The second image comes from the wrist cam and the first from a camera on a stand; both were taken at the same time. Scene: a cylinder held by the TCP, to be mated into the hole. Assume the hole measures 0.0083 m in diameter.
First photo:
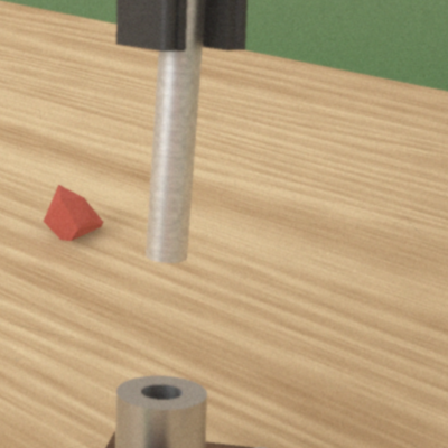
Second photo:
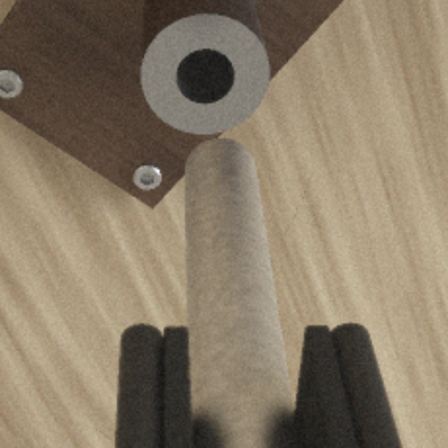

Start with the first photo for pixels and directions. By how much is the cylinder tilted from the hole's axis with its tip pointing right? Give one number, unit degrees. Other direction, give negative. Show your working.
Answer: Tip at (166, 256)
30 mm back along its center line: (176, 104)
If it were straight, that would be at (170, 103)
The difference has a component of 6.3 px right
At about 5.3 px/mm, that's 6.3 / 5.3 = 1.2 mm
Its rear end leans asin(1.2 / 30) = 2° that way, so its tip points left
=> -2
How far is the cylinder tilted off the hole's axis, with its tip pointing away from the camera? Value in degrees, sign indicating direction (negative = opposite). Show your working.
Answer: If it were straight, the cylinder would be seen about 75° from end-on
It's seen about 74° from end-on
Its rear end leans 75 - 74 = 1° closer to the camera, so its tip points farther from the camera
=> 1
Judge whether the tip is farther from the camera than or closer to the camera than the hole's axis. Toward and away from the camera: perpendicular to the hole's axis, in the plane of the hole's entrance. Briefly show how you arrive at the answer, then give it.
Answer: The first photo: tip at (166, 256), hole at (161, 392)
The second photo: tip at (220, 170), hole at (205, 76)
Let g be the gap along the axis, d the offset away from the first photo's camera, and s the offset to the right in the first photo
s ≈ 0.2 mm
In the first photo it looks 25.8 mm out along the axis: 0.93 g + 0.36 d = 25.8
In the second photo it looks 10.6 mm out along the axis: 0.42 g + 0.75 d - 0.52 s = 10.6
Solving: g = 28.4 mm, d = -1.6 mm
=> closer
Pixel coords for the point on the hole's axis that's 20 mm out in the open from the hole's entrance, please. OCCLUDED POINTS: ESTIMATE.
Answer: (164, 295)
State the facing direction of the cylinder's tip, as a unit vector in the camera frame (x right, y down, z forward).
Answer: [-0.05, 0.98, 0.21]
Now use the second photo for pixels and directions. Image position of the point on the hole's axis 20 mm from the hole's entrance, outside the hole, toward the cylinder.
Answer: (212, 145)
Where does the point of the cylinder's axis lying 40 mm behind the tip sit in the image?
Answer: (240, 412)
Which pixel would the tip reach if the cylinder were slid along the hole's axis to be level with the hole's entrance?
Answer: (208, 68)
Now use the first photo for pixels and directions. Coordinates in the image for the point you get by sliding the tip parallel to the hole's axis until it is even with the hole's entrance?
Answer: (162, 394)
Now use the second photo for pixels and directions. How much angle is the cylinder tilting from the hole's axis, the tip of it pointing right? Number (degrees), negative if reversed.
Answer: 1
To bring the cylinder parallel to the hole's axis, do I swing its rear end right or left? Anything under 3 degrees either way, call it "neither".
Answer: neither
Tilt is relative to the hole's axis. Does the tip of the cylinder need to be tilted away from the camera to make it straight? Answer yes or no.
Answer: no
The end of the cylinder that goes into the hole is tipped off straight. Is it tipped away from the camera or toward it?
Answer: away
